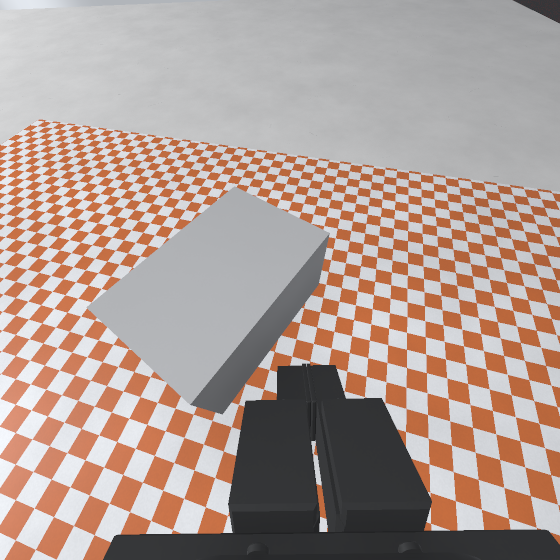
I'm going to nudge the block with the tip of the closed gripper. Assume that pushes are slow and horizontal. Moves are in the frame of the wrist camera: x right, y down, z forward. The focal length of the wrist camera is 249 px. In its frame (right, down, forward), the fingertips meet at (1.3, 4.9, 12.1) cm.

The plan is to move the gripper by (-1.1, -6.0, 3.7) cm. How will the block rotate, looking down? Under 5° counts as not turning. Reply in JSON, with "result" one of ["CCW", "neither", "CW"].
{"result": "CCW"}

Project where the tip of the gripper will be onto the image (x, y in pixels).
(282, 263)

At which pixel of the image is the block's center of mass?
(228, 293)

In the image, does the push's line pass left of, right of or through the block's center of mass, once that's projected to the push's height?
Right of it
